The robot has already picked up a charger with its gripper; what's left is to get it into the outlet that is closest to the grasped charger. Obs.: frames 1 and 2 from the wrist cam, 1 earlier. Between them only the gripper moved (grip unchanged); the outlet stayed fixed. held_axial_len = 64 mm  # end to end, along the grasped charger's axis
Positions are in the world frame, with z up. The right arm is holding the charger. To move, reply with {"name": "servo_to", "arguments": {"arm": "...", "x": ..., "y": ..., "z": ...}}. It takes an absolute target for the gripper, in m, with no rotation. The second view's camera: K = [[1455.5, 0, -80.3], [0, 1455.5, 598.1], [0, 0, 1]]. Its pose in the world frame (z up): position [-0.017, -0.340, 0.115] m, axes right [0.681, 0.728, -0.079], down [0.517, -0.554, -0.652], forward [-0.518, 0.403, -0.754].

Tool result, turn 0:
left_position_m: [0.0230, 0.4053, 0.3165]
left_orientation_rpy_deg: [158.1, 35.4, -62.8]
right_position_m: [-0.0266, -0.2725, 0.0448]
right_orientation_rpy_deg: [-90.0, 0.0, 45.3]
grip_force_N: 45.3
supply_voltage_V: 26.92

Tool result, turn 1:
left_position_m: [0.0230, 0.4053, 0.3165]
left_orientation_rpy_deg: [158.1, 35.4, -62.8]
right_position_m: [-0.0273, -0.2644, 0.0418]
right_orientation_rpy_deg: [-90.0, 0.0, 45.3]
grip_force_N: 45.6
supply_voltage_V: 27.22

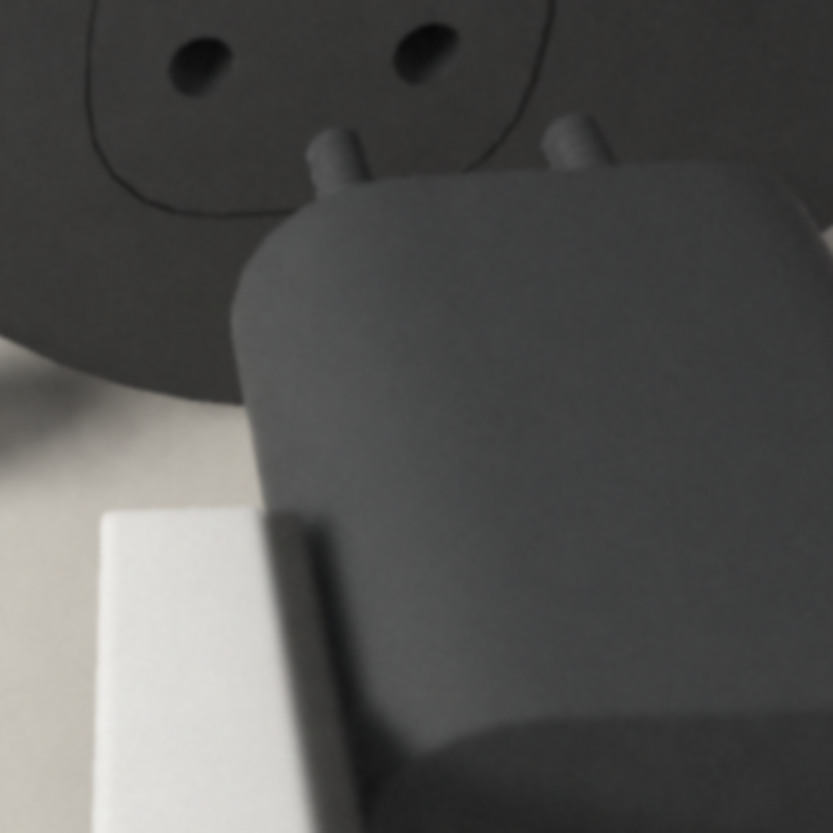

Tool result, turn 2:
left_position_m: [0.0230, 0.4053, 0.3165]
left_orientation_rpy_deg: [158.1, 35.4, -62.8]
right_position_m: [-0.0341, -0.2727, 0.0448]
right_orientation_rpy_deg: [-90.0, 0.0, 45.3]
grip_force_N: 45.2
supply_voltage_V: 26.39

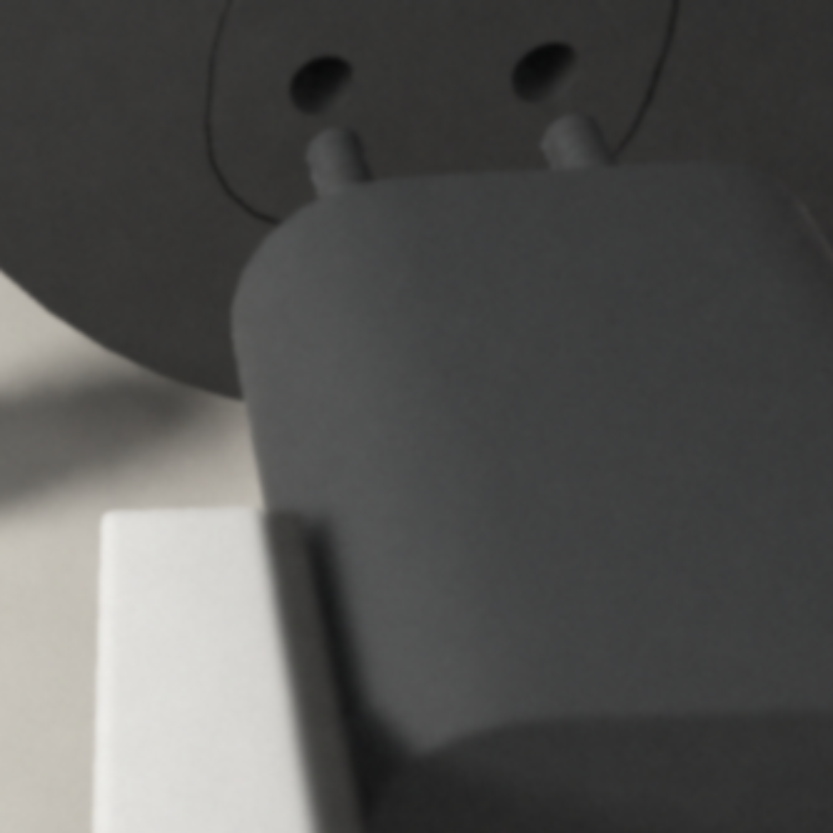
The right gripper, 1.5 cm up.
{"name": "servo_to", "arguments": {"arm": "right", "x": -0.0341, "y": -0.2727, "z": 0.0598}}
